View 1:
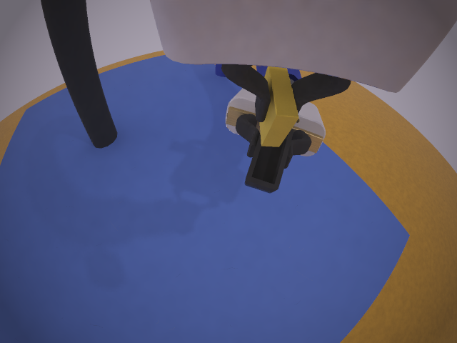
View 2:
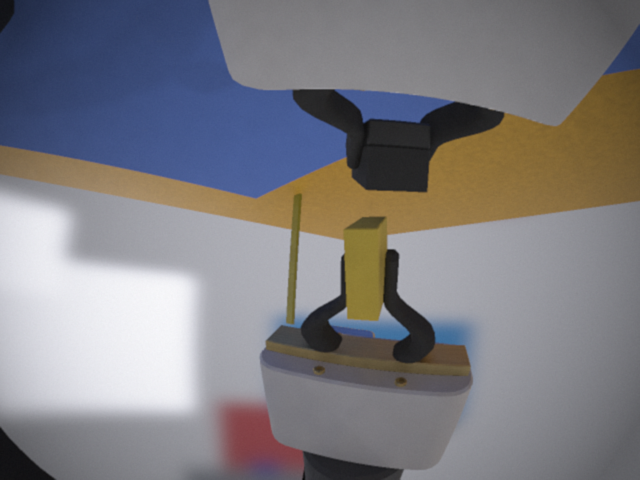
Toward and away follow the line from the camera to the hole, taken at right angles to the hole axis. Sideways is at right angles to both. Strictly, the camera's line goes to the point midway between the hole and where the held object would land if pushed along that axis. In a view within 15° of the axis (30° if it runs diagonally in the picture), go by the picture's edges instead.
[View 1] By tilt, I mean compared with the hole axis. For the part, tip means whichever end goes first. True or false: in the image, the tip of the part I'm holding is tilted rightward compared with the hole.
False

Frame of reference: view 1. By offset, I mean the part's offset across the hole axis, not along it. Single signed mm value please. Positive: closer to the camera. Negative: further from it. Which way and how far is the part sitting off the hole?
-13.5

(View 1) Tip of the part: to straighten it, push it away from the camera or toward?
Away

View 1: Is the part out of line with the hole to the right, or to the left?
left

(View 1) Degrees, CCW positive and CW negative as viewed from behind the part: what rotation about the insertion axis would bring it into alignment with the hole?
-19°
